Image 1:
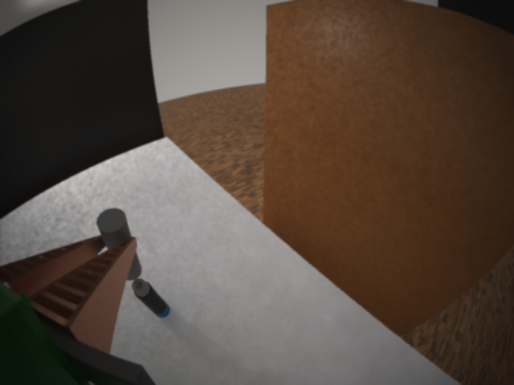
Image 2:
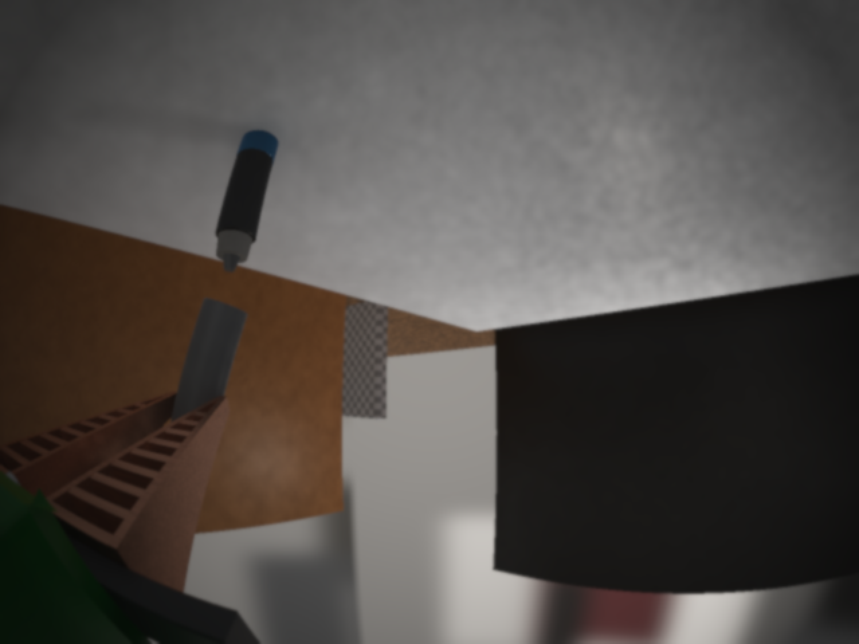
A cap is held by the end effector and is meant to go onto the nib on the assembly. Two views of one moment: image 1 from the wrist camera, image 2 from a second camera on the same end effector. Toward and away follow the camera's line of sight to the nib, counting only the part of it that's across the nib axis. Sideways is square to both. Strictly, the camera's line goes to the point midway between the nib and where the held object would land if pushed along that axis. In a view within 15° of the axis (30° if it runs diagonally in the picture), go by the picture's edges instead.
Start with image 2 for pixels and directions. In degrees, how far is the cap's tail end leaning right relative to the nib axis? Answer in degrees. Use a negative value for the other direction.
-12
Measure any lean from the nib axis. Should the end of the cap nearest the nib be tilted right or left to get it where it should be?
left
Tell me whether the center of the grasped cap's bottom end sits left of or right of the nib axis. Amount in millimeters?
Right, 1 mm
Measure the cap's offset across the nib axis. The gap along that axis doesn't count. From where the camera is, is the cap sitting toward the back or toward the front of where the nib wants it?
back
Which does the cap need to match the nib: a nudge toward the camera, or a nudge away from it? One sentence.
It needs a nudge toward the camera.
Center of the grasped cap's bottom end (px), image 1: (130, 270)
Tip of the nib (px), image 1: (135, 281)
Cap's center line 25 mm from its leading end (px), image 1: (122, 251)
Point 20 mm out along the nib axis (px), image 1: (123, 267)
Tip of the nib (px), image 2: (229, 270)
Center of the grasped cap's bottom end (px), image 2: (226, 306)
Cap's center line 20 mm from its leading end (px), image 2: (209, 358)
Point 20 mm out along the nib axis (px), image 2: (221, 323)
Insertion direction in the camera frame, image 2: [0.00, -0.98, 0.19]
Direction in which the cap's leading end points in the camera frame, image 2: [0.25, -0.95, 0.19]
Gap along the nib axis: 13 mm
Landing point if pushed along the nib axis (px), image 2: (230, 273)
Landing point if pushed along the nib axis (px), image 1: (137, 278)
